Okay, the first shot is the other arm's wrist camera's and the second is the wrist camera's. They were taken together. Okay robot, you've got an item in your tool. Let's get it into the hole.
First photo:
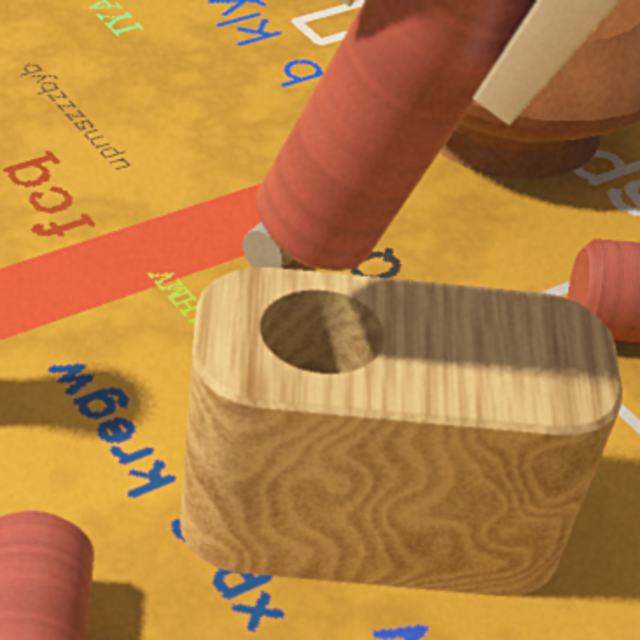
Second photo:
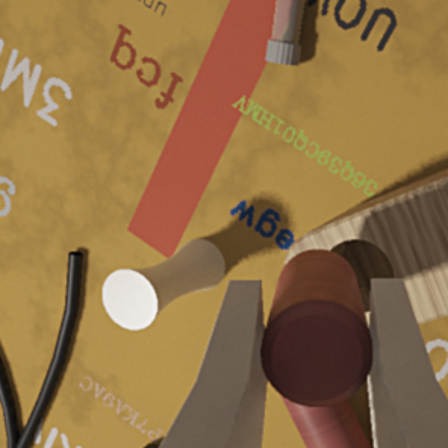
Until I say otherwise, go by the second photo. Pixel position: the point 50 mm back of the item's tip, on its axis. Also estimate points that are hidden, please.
[317, 349]

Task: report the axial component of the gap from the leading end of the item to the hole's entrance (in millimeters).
16 mm

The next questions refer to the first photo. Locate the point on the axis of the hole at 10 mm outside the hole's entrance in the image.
[330, 280]

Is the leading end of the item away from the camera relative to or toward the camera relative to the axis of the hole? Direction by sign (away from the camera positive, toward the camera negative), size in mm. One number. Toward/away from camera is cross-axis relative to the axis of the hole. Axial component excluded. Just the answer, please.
3

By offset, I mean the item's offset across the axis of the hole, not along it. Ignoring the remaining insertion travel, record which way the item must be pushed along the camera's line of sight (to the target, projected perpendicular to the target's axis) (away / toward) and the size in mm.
Toward, 3 mm

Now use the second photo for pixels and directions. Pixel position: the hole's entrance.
[357, 276]

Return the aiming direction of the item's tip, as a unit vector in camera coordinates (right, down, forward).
[-0.03, -0.22, 0.97]

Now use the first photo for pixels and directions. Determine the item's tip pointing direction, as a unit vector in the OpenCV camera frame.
[-0.38, 0.48, 0.79]

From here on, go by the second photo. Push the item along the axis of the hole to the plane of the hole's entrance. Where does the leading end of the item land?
[338, 270]

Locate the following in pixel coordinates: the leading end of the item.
[317, 286]

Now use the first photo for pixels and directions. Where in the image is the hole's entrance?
[322, 330]

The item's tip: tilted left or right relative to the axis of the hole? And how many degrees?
Left, 19°

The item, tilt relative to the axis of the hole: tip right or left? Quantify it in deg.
Left, 19°

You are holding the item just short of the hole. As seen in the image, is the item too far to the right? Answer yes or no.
No

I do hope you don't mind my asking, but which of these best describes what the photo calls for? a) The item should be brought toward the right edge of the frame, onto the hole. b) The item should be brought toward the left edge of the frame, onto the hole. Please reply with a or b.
a

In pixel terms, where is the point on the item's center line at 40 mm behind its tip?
[443, 14]

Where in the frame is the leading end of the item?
[308, 230]

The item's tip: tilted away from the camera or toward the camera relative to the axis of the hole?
Away

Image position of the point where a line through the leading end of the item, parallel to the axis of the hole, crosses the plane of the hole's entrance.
[296, 314]
